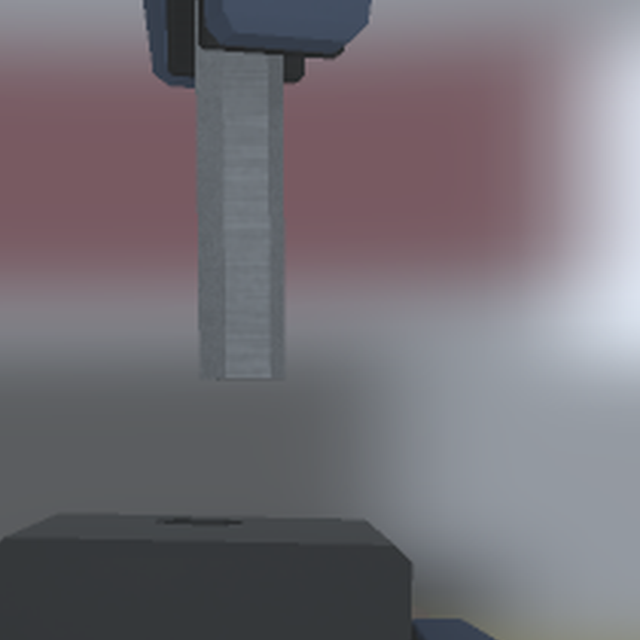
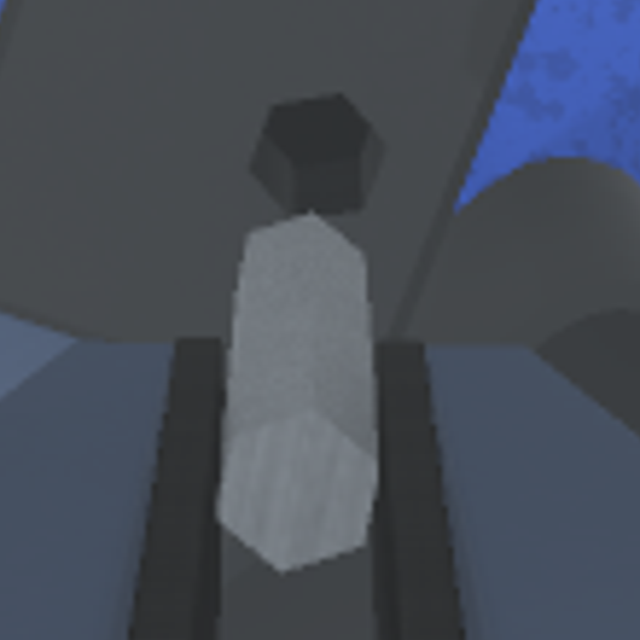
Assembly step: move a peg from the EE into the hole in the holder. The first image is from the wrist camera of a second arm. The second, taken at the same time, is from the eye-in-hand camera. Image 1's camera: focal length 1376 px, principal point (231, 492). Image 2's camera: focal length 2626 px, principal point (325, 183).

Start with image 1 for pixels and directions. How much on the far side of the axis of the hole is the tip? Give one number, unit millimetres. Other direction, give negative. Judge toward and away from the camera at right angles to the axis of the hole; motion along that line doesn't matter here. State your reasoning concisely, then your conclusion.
Image 1: tip at (242, 379), hole at (198, 521)
Image 2: tip at (300, 276), hole at (317, 158)
Let g be the gap along the axis, d the offset away from image 1's camera, and s the offset to the right in image 1
s ≈ 3.7 mm
In image 1 it looks 12.9 mm out along the axis: 1.0 g + 0.07 d = 12.9
In image 2 it looks -1.0 mm across the axis (right is positive): 0.95 d - 0.32 s = -1.0
Solving: g = 12.9 mm, d = 0.2 mm
=> 0.2
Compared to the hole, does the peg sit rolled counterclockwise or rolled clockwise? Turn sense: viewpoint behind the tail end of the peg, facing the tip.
Counterclockwise
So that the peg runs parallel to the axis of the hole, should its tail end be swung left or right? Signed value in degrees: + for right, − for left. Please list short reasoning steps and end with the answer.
Tip at (242, 379)
20 mm back along its center line: (240, 152)
If it were straight, that would be at (247, 153)
The difference has a component of 7.0 px left
At about 11.27 px/mm, that's 7.0 / 11.27 = 0.6 mm
Its tail end leans asin(0.6 / 20) = 2° that way, so its tip points right
=> 2
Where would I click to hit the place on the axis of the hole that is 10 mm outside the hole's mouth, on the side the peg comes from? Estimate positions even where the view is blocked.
(200, 410)
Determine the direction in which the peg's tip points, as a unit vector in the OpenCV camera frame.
[0.01, 1.00, 0.06]
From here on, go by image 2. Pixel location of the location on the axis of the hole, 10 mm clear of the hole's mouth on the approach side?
(318, 202)
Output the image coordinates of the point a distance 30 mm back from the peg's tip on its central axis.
(298, 453)
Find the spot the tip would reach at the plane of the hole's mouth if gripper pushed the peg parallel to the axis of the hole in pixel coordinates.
(301, 213)
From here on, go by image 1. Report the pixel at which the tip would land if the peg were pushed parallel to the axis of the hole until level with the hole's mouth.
(239, 522)
